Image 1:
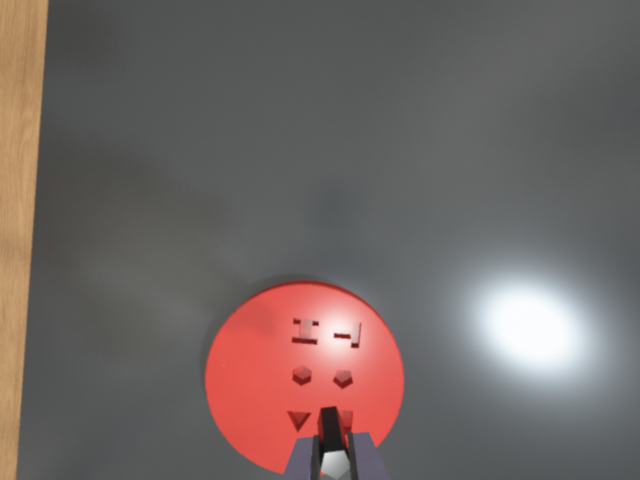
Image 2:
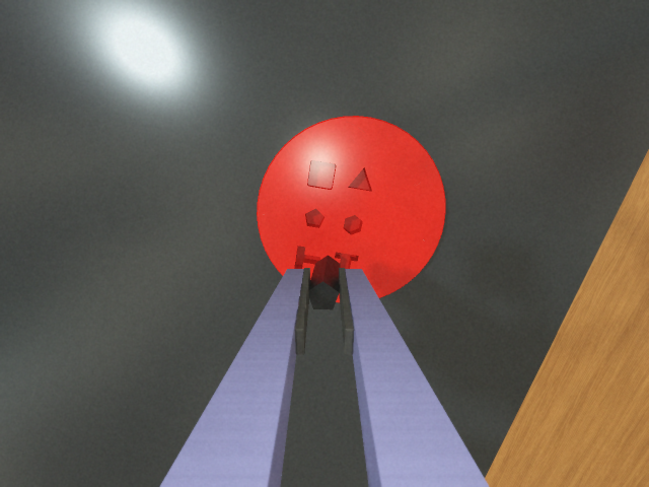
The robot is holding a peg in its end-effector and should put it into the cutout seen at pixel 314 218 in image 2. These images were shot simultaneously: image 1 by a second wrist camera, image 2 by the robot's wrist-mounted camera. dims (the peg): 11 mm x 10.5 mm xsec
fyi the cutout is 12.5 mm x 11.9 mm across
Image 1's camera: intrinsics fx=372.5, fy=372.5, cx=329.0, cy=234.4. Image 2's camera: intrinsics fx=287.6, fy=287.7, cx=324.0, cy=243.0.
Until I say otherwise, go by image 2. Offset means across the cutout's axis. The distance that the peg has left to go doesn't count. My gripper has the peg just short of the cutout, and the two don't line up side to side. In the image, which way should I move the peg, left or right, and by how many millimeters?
Left, 6.9 mm

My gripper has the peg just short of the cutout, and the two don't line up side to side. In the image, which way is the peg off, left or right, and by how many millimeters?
Right, 6.9 mm

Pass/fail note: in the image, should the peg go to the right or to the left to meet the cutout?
To the left

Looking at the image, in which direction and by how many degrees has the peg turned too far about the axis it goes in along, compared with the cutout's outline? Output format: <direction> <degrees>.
counterclockwise 10

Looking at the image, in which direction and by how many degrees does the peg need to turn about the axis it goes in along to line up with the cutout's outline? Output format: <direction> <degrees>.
clockwise 10

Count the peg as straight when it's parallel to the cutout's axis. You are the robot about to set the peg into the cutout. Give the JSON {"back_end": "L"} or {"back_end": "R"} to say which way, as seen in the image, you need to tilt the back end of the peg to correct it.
{"back_end": "R"}

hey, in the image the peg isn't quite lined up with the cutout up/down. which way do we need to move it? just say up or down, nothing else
up

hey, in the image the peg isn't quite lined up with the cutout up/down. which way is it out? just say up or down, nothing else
down

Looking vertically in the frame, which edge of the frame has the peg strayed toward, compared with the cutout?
The bottom edge
